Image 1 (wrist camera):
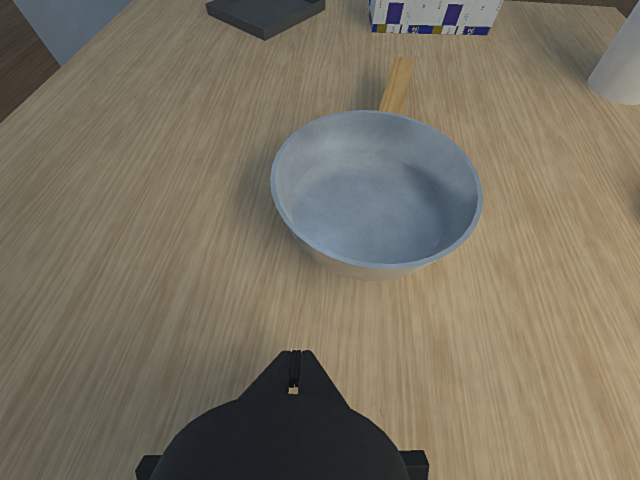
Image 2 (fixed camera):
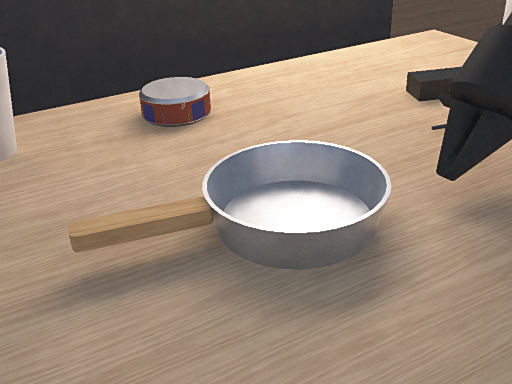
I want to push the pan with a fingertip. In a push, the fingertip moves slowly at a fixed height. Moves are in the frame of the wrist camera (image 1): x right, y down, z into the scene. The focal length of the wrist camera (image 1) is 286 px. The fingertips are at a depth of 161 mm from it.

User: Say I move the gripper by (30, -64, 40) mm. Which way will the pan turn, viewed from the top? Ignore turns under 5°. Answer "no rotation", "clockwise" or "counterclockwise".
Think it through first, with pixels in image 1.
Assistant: The push goes from (296, 354) to (344, 240).
In image 1, it goes mostly up.
The center of mass is at (370, 191). Projected to the push's height, it's at (373, 182).
The push's line passes through the center of mass.
Pushing up, through the center of mass, slides it with almost no turn.
Answer: no rotation
